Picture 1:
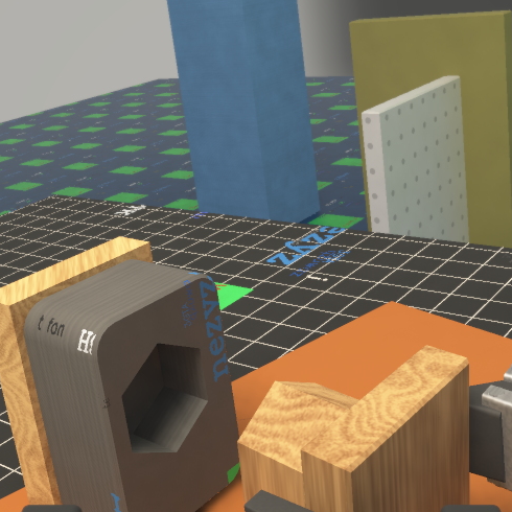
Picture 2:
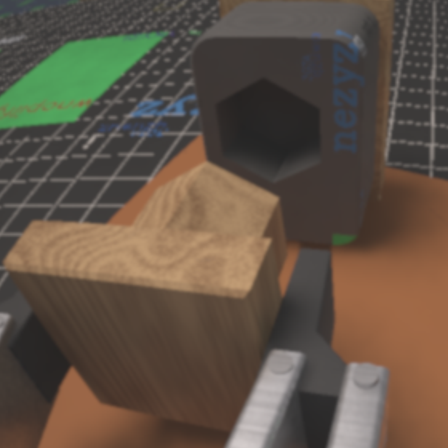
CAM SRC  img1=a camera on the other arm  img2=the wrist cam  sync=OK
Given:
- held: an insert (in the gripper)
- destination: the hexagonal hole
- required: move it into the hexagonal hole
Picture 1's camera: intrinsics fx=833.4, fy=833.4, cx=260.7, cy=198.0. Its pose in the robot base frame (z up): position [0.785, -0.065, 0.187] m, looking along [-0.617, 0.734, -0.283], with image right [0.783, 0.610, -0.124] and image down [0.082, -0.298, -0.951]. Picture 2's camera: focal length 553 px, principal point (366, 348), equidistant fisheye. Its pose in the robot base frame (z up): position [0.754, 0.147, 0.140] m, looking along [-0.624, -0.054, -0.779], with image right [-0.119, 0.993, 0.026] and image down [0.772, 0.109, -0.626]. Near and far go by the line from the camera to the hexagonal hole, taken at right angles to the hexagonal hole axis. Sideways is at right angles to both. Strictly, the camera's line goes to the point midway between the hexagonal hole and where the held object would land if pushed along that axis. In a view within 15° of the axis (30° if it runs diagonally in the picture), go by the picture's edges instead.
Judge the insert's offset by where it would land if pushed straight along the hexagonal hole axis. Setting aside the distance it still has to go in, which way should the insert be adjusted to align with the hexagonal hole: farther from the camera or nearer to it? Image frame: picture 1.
Nearer
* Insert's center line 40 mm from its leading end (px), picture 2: (163, 340)
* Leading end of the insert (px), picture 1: (280, 440)
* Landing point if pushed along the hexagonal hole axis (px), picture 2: (271, 135)
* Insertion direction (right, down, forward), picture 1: [-0.76, -0.09, 0.64]
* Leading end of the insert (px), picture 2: (221, 222)
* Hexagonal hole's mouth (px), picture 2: (268, 132)
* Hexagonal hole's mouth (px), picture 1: (167, 398)
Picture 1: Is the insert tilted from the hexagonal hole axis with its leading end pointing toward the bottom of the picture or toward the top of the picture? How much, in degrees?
Up, 3.9 degrees
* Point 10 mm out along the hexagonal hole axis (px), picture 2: (259, 147)
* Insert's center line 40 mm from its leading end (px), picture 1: (396, 493)
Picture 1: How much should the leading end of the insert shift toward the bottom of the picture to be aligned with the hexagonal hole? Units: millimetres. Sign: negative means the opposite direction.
0
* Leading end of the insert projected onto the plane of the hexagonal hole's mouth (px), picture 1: (169, 400)
